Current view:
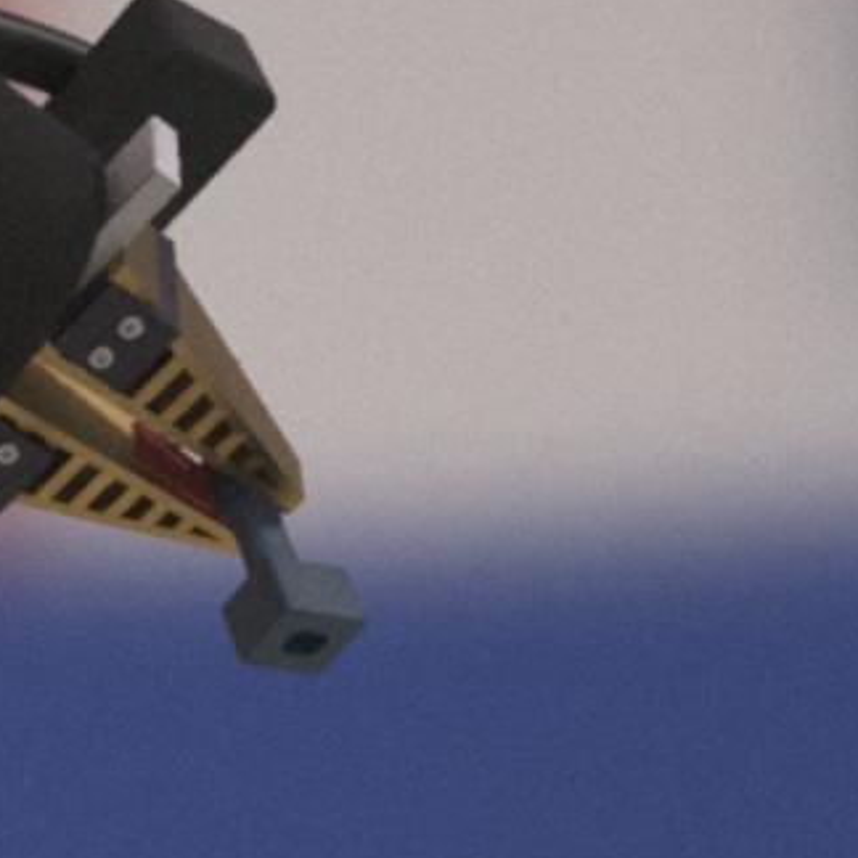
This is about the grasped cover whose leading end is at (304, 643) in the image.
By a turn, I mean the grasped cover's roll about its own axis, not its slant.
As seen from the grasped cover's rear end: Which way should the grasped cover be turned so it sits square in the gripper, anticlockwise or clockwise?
Anticlockwise

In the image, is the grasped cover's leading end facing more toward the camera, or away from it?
Toward

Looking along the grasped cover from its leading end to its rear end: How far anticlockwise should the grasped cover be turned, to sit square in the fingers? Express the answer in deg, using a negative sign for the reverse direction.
-12

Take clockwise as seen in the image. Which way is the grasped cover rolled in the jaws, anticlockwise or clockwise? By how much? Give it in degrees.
12° anticlockwise
